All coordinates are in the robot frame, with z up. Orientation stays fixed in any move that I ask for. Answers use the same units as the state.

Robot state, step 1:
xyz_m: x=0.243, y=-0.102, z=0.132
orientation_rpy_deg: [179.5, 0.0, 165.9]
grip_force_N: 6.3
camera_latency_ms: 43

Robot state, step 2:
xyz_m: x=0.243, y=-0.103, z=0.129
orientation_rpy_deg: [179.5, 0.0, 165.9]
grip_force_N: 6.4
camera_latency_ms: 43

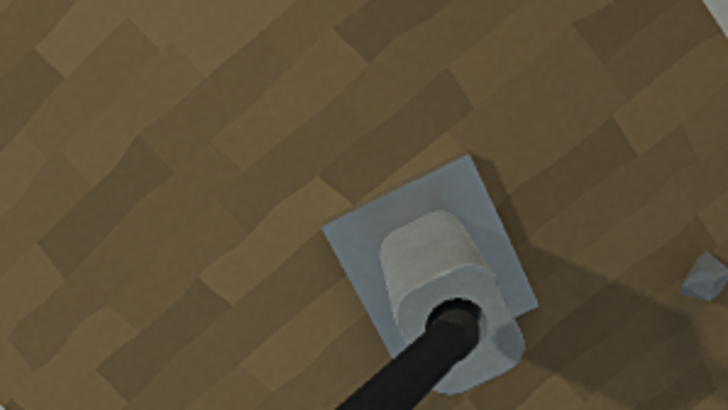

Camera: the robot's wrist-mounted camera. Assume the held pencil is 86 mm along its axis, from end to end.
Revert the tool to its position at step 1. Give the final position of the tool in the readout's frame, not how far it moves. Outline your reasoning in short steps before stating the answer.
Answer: Now at x=0.243, y=-0.103, z=0.129
Move by x=0.000, y=0.001, z=0.003
x: 0.243 + 0.000 = 0.243
y: -0.103 + 0.001 = -0.102
z: 0.129 + 0.003 = 0.132
=> x=0.243, y=-0.102, z=0.132
